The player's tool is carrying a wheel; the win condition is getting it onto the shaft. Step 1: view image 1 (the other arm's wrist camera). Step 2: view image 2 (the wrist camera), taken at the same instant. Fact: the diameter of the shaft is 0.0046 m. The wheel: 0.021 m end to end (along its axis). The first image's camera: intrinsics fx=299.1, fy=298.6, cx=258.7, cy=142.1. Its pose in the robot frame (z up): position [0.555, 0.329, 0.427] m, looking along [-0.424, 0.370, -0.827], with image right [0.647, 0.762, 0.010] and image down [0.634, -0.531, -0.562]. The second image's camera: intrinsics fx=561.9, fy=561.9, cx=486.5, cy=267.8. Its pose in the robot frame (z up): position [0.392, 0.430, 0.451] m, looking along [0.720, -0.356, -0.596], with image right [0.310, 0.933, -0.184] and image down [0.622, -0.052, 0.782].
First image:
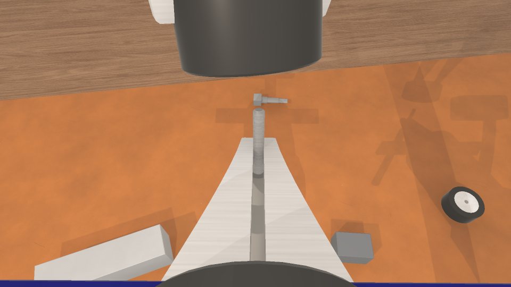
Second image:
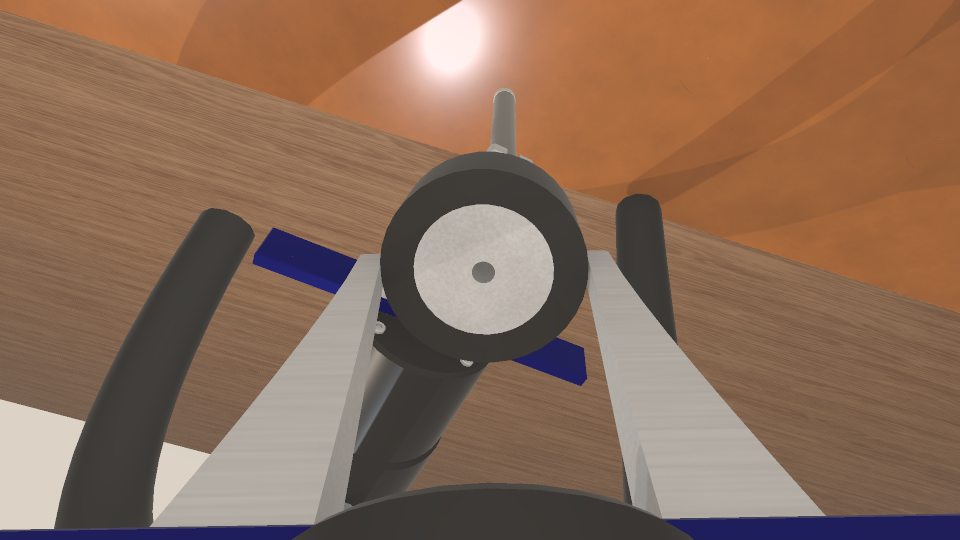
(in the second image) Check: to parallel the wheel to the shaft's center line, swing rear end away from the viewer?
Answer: Yes

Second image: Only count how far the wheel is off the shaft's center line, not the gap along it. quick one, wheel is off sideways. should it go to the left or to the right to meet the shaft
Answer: to the right

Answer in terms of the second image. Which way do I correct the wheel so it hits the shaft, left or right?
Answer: right

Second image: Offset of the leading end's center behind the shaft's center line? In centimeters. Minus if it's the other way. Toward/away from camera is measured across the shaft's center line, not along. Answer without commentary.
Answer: +0.12

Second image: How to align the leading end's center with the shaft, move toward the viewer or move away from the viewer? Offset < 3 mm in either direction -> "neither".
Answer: neither
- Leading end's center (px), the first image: (251, 61)
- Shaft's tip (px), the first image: (258, 109)
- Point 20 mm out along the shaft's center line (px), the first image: (259, 58)
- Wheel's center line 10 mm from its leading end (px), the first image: (249, 30)
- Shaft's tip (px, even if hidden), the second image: (501, 205)
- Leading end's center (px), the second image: (487, 241)
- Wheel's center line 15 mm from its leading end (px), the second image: (484, 262)
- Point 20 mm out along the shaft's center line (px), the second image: (500, 239)
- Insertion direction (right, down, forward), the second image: [0.03, -0.54, 0.84]
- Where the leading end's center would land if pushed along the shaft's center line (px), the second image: (489, 208)
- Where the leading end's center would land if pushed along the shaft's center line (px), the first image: (252, 112)
